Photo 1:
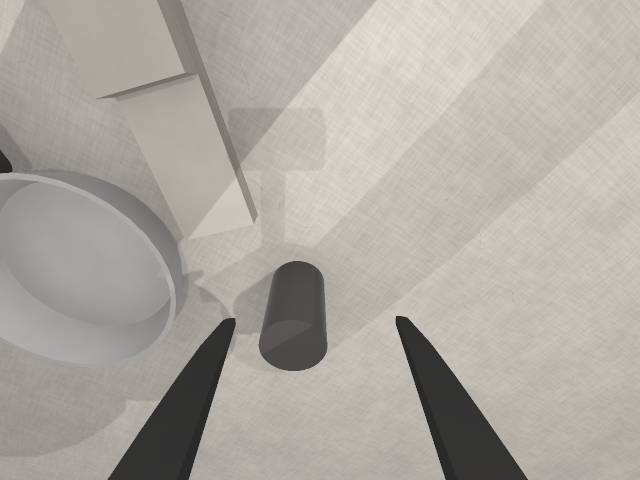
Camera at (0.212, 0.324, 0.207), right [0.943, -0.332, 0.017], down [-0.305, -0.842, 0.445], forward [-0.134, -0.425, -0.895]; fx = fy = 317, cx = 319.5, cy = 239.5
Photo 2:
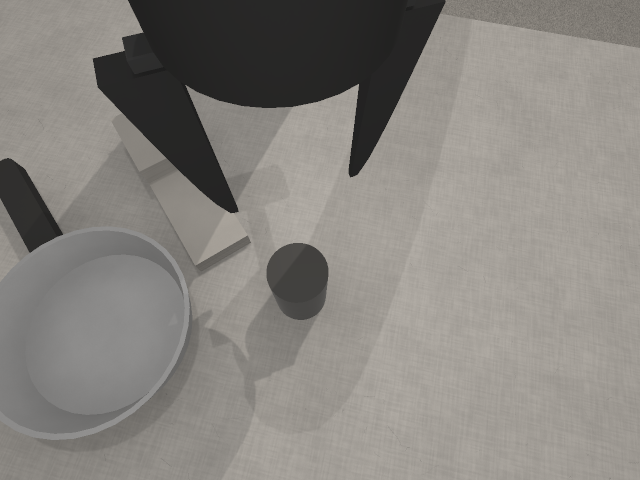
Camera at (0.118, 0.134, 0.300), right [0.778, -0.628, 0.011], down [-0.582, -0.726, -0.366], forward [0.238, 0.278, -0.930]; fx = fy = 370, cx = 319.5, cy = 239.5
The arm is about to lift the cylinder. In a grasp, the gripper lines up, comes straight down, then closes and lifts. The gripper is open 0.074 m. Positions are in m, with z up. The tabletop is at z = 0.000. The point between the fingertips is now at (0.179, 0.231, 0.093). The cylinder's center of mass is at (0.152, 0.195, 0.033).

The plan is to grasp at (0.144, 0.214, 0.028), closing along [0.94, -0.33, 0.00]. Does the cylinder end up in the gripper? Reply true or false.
false
